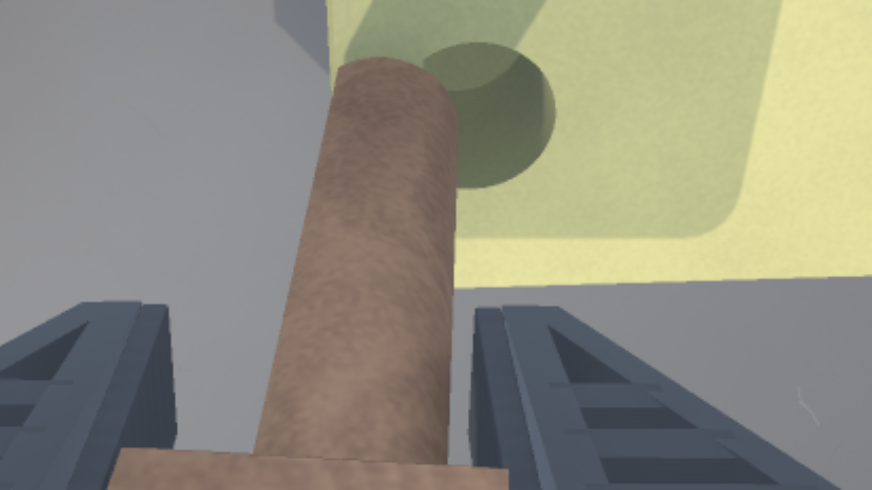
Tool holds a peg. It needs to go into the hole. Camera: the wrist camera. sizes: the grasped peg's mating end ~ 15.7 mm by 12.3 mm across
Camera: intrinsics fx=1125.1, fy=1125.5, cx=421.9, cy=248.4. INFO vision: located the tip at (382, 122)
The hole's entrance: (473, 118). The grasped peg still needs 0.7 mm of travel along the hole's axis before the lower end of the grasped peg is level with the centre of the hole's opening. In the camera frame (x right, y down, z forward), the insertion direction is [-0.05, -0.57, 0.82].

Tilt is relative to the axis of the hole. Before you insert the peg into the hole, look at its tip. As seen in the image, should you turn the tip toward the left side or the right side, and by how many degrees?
The left side, 5 degrees
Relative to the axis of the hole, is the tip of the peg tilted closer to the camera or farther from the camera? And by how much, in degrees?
Closer, 1 degree
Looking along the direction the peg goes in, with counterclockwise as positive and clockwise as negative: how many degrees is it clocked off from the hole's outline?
-2°
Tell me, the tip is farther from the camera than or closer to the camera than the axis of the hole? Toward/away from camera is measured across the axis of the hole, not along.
Closer
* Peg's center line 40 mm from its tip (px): (344, 392)
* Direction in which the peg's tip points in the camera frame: [0.04, -0.59, 0.80]
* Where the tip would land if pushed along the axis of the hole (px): (382, 119)
